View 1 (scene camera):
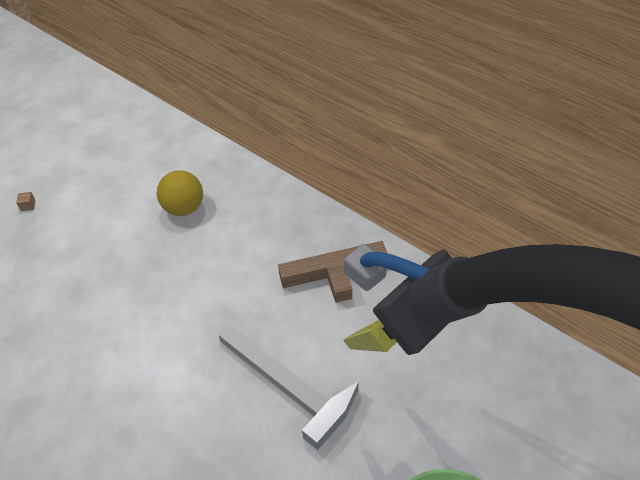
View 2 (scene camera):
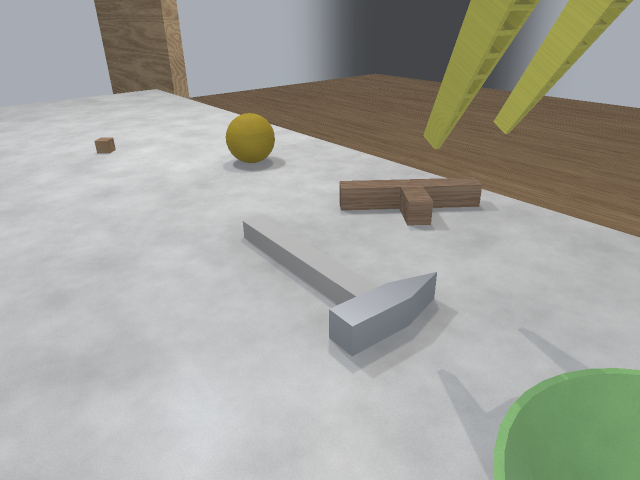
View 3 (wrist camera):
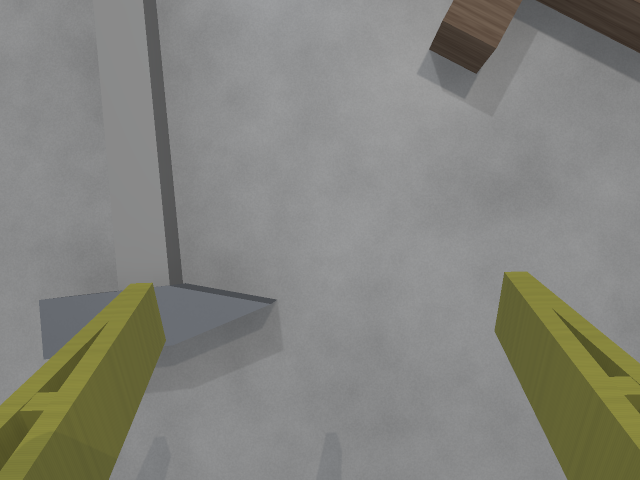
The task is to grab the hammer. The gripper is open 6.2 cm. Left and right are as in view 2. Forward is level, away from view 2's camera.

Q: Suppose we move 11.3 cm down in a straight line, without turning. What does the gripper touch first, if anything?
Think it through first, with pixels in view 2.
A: Path of the gripper's tip: (468, 134) to (449, 280)
Height above the table: 11.7 cm to 0.4 cm
After 9.2 cm, a finger hits the hammer at (423, 276).
Answer: The hammer
